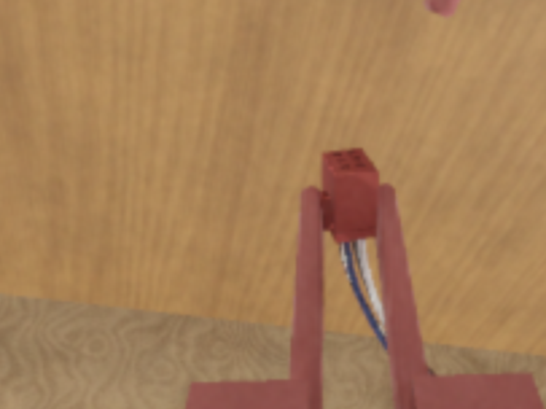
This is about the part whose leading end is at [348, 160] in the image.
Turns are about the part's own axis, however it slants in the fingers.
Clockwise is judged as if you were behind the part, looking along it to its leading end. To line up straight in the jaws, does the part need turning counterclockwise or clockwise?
Counterclockwise
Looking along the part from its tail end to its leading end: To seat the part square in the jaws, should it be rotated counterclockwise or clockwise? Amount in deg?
14 degrees counterclockwise
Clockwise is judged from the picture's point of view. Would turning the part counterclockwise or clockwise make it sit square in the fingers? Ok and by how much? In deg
14 degrees clockwise
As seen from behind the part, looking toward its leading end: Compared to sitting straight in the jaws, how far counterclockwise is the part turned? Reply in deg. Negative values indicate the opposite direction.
-14
